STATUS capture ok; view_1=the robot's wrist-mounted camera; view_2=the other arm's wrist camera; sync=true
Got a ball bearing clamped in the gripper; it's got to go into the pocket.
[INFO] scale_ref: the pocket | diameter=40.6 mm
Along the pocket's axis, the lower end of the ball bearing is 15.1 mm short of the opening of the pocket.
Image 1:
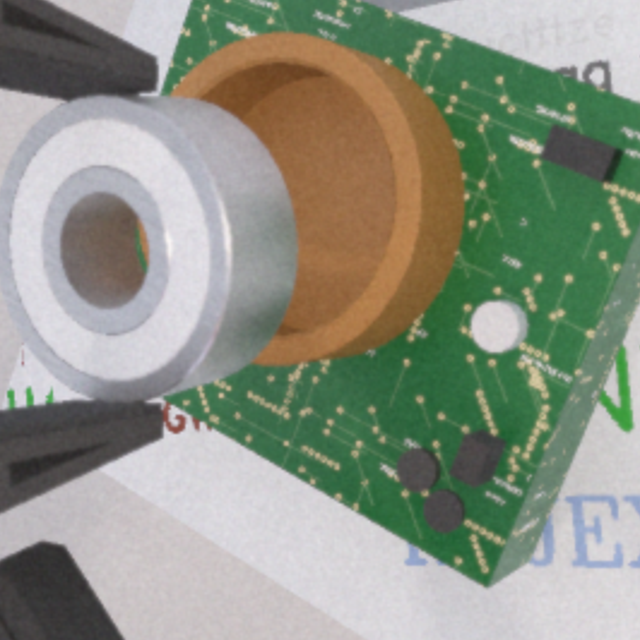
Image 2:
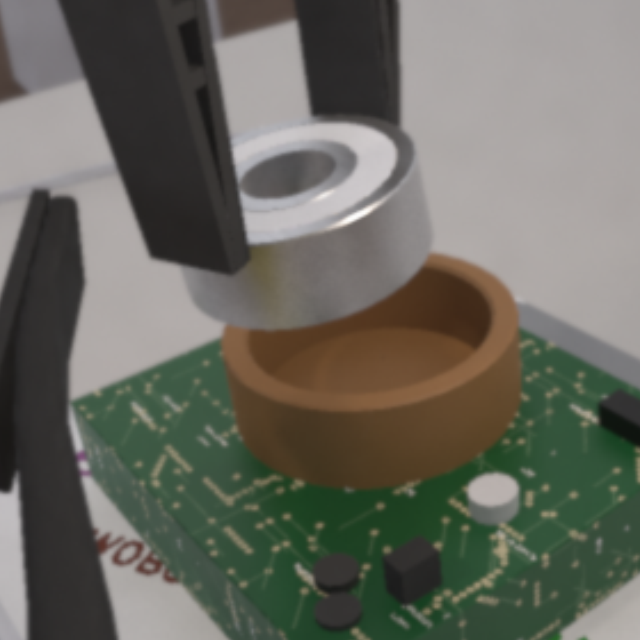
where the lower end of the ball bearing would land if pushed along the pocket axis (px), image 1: [239, 244]

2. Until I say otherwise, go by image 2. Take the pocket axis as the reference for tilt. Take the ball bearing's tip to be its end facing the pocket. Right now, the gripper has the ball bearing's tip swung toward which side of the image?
Right

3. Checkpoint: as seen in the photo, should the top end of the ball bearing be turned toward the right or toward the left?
right
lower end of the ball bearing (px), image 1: [177, 242]

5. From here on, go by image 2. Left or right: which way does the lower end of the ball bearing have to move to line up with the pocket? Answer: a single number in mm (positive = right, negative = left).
8.1
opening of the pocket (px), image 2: [368, 320]

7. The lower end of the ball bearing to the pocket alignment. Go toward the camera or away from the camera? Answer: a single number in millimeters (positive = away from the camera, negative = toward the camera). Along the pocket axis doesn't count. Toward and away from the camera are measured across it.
2.3
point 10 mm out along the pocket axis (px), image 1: [230, 195]
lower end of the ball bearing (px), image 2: [308, 253]
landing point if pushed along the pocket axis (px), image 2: [320, 334]

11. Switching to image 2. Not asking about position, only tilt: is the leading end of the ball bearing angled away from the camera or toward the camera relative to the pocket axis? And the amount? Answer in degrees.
away, 3°

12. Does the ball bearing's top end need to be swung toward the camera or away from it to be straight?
The top end needs to be swung away from the camera.
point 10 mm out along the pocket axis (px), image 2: [362, 267]
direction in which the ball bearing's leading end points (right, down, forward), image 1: [0.48, -0.10, 0.87]
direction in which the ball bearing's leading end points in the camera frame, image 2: [0.25, 0.90, 0.37]
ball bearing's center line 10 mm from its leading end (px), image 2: [294, 199]
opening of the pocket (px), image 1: [268, 199]
